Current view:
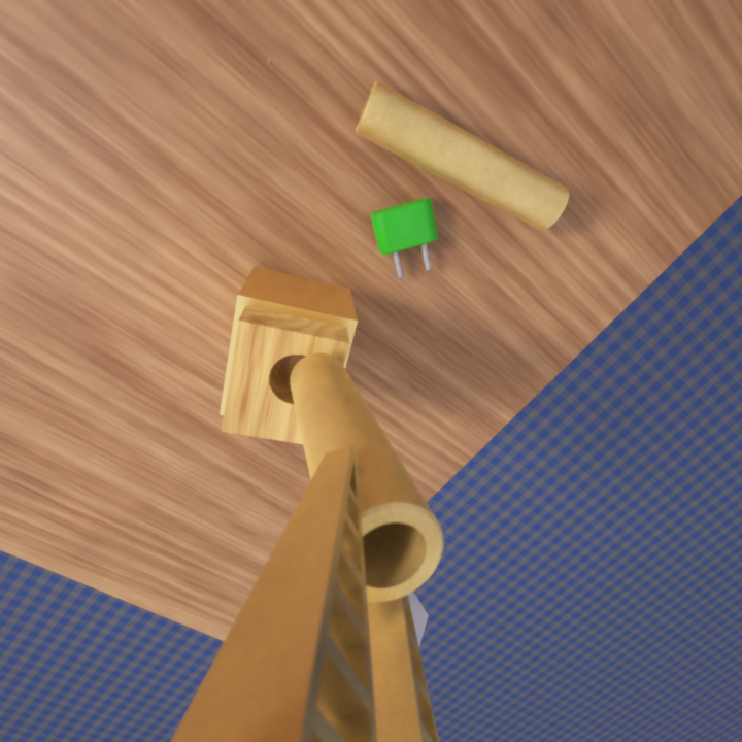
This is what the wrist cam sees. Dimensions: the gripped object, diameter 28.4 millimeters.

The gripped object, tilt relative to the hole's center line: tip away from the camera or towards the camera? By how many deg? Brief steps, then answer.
If it were straight, the gripped object would be seen about 26° from end-on
It's seen about 20° from end-on
Its back end leans 26 - 20 = 6° towards the camera, so its tip points away from the camera
Answer: Away, 6 deg
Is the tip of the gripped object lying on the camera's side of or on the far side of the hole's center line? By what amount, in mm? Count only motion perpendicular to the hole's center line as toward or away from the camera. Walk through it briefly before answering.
Tip at (318,380), hole at (297,380)
Gap along the axis ≈ 7.8 mm
Pushed straight in, it lands at (318,373)
Its miss has a component of 7.2 px towards the camera
Scale that way ≈ 1.77 px/mm
Offset = 7.2 / 1.77 = 4.1 mm
Answer: Camera's side, 4.1 mm
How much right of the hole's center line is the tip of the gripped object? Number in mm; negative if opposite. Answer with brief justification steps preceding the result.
Tip at (318,380), hole at (297,380)
Gap along the axis ≈ 7.8 mm
Pushed straight in, it lands at (318,373)
Its miss has a component of 21.2 px right
Scale that way ≈ 1.97 px/mm
Offset = 21.2 / 1.97 = 10.8 mm
Answer: 10.8
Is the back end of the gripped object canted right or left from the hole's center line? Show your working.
Tip at (318,380)
50 mm back along its center line: (335,420)
If it were straight, that would be at (318,434)
The difference has a component of 15.3 px right
At about 2.52 px/mm, that's 15.3 / 2.52 = 6.1 mm
Its back end leans asin(6.1 / 50) = 7° that way, so its tip points left
Answer: Right
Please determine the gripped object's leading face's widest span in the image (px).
57 px
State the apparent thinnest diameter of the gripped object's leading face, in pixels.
53 px
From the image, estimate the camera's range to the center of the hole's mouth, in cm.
24.3 cm
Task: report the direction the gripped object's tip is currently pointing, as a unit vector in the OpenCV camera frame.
[-0.23, -0.30, 0.92]
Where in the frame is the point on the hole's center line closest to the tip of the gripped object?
(296,386)
